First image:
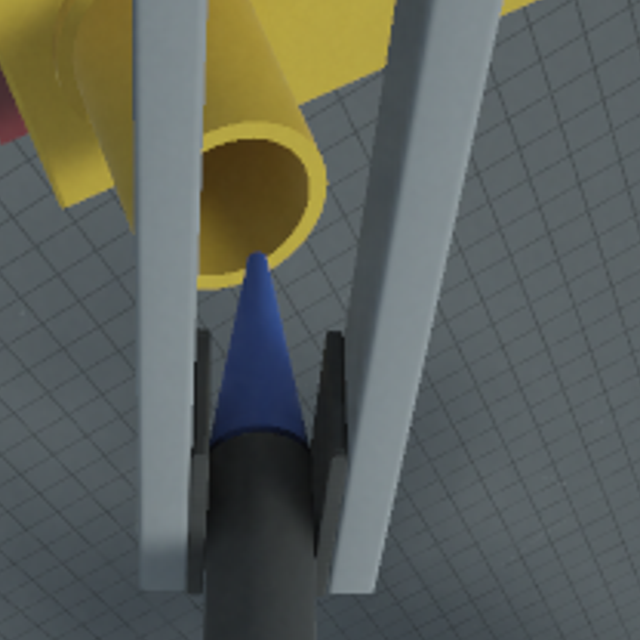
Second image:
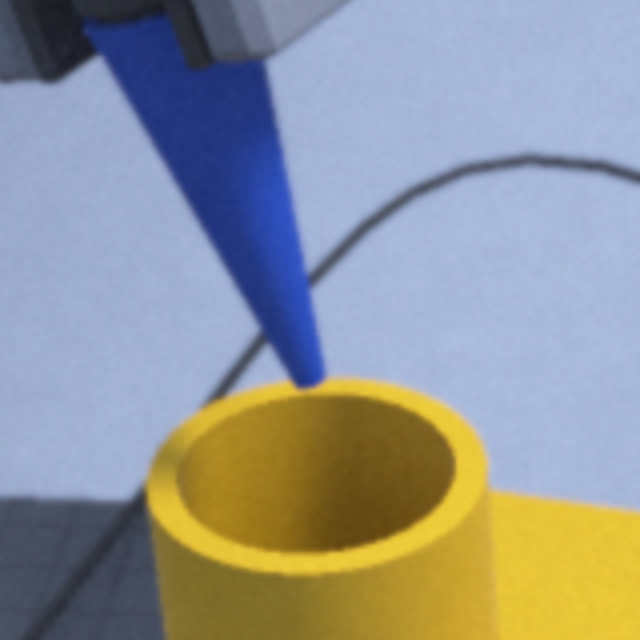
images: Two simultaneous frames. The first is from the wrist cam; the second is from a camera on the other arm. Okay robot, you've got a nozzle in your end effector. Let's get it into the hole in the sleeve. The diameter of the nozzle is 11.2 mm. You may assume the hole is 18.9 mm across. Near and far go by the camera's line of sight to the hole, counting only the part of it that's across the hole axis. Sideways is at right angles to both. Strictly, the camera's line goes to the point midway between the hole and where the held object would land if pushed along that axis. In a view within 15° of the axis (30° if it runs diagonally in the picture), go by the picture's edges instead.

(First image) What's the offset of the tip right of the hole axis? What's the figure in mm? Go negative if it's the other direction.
1

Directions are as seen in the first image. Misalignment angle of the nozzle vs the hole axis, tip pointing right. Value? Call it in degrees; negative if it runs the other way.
16

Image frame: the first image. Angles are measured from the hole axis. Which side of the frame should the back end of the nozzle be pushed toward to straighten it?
Right

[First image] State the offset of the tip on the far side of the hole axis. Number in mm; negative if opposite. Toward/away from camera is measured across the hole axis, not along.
1

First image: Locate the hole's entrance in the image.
[231, 210]

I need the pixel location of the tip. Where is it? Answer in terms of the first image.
[257, 259]

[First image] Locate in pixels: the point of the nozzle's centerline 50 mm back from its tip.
[259, 634]

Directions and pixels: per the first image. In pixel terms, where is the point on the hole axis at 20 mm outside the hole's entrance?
[283, 336]

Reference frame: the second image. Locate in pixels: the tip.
[310, 381]

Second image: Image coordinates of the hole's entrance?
[315, 470]

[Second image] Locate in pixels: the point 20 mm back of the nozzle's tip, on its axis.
[208, 110]

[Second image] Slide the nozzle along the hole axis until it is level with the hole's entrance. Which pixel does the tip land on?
[320, 478]

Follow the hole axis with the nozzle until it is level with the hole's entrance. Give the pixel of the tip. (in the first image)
[238, 212]

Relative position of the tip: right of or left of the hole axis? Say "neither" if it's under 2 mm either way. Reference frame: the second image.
neither

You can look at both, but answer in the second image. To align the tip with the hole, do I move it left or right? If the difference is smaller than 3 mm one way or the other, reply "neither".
neither
